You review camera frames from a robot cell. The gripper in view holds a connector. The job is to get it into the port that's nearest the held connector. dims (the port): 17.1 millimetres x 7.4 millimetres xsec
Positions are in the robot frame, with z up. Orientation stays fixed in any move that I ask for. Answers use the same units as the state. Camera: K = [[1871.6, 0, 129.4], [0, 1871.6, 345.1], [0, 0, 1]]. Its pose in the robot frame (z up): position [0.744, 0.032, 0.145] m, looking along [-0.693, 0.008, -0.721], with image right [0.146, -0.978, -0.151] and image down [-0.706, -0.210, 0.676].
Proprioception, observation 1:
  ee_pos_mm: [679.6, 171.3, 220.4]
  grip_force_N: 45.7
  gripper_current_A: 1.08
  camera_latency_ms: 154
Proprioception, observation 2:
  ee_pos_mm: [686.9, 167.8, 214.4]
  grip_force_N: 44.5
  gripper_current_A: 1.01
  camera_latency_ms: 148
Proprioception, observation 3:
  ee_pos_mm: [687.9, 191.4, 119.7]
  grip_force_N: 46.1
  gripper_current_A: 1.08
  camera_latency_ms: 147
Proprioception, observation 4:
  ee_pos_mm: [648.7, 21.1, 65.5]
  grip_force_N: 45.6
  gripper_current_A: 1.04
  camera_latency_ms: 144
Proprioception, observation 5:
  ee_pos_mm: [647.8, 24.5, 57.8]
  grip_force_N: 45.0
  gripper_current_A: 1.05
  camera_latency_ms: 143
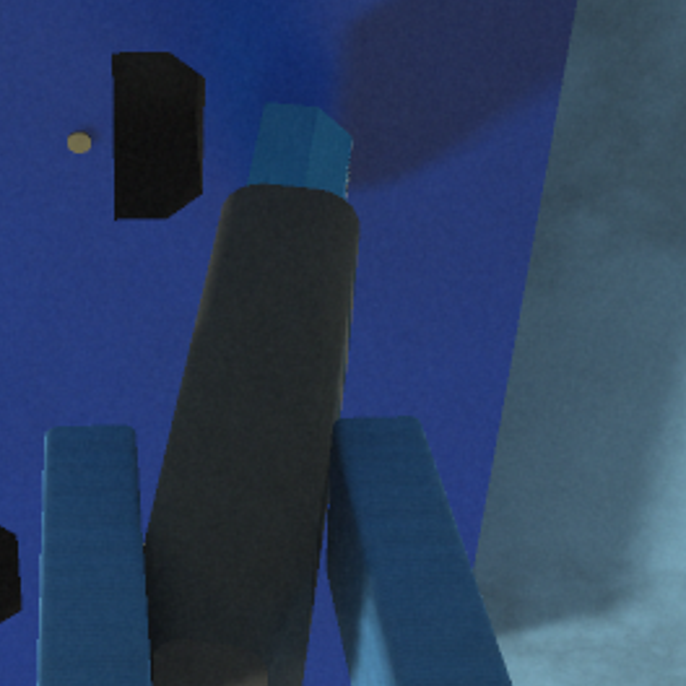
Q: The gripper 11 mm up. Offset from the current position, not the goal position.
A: [0.0, 0.0, 11.0]

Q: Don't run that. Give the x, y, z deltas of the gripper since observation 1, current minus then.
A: [-31.8, -146.8, -162.6]
